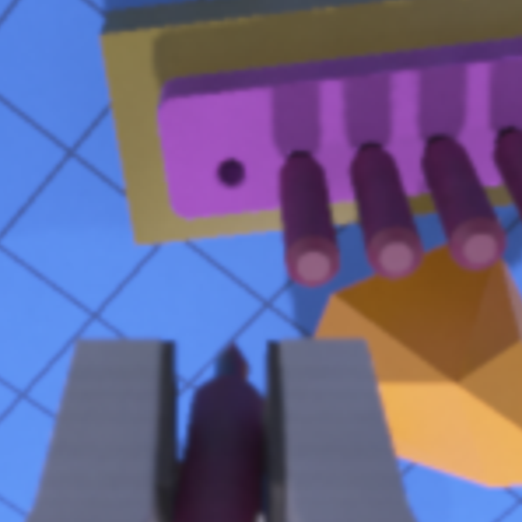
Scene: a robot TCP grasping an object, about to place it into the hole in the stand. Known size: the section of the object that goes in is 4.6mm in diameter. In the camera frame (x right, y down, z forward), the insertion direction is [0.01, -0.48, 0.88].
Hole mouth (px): [231, 173]
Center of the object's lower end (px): [234, 344]
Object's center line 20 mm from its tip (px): [226, 417]
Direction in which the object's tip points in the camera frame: [0.05, -0.43, 0.90]
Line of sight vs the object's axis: 26°
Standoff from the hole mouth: 85.0 mm
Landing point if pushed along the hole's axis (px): [234, 128]

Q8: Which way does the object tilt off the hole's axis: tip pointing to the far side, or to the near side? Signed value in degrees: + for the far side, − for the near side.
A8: 3

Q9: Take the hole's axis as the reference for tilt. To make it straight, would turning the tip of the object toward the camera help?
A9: Yes

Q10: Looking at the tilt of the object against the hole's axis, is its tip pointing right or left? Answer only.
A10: Right

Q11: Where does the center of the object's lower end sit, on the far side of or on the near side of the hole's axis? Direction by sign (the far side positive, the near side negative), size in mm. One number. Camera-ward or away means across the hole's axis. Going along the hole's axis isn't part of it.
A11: -9.0

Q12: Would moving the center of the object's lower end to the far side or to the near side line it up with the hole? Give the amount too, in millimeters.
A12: 9.0 mm to the far side

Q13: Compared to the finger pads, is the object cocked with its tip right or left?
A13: Right
